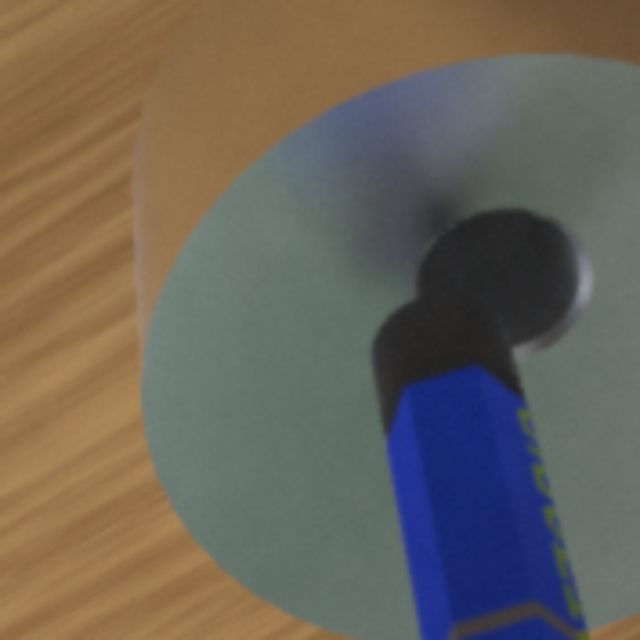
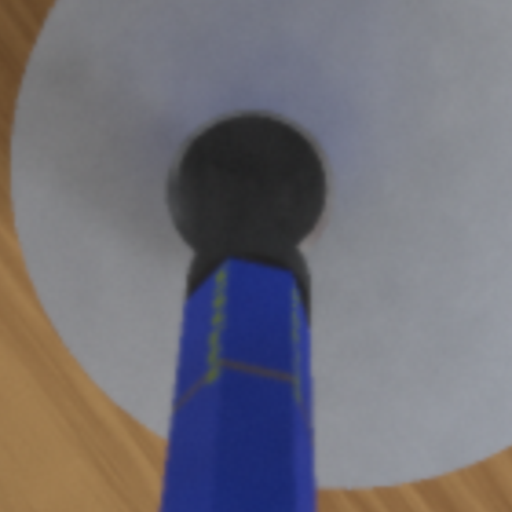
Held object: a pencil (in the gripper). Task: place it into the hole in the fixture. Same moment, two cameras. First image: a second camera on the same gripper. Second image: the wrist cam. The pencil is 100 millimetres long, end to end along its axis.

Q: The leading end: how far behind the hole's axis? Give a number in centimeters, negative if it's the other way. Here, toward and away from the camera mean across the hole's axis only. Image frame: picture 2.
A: 0.6
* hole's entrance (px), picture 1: (500, 287)
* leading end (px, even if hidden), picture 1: (438, 342)
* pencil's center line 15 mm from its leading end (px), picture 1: (466, 468)
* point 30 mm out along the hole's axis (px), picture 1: (568, 537)
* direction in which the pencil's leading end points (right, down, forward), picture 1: [-0.18, -0.44, 0.88]
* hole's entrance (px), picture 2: (250, 191)
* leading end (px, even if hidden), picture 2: (248, 280)
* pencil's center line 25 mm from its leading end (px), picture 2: (244, 379)
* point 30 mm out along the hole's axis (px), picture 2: (246, 297)
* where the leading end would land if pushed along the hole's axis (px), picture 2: (249, 256)
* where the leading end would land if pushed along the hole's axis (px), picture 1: (426, 289)
